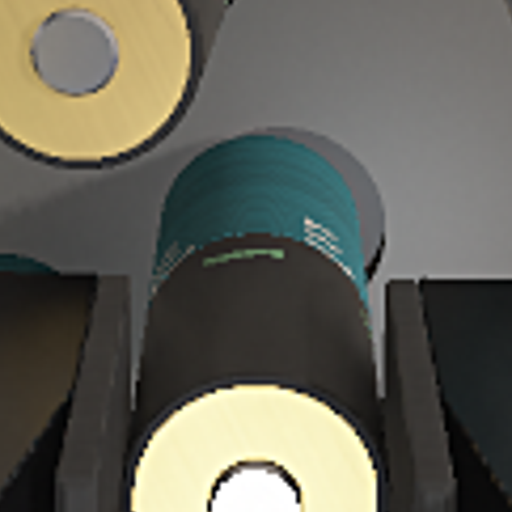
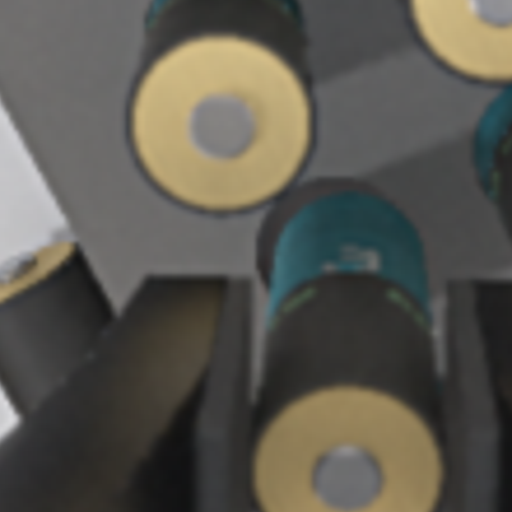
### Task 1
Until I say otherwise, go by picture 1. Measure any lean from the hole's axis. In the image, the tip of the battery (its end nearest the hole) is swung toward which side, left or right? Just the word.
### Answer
left
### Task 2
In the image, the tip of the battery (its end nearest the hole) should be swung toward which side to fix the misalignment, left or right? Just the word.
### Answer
right
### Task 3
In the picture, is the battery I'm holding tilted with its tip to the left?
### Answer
Yes
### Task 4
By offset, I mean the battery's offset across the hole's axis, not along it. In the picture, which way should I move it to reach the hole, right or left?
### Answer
right
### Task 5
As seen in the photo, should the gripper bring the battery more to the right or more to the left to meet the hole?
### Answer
It should bring it more to the right.
